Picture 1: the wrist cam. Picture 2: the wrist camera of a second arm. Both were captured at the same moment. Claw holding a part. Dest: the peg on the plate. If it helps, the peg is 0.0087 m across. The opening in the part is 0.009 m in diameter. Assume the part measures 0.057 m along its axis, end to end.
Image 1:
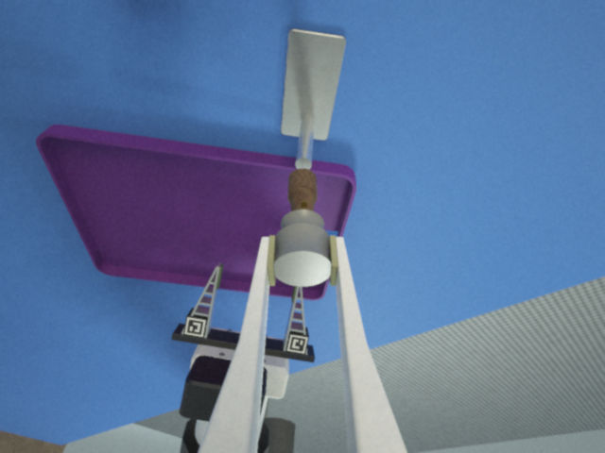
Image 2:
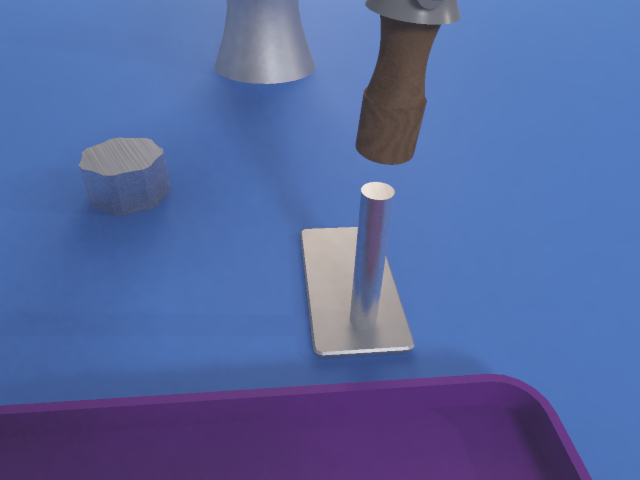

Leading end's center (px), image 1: [302, 179]
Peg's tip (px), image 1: [303, 164]
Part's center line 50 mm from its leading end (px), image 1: [302, 256]
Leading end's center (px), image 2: [384, 149]
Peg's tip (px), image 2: [377, 190]
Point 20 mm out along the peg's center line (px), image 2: [386, 118]
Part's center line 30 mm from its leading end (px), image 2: [410, 21]
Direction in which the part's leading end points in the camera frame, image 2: [-0.10, 0.77, 0.63]
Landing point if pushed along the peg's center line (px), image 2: [379, 191]
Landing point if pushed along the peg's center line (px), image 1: [303, 165]
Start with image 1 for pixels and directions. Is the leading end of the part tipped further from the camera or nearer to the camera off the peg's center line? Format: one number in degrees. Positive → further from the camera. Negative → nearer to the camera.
-2
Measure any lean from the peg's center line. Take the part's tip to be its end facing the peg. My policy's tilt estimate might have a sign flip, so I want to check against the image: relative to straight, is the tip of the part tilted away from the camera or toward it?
The tip is tilted toward the camera.
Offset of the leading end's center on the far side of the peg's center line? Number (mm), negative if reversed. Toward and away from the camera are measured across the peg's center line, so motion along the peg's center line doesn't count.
1
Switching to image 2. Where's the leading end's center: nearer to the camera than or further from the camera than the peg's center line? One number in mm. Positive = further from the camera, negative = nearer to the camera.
0
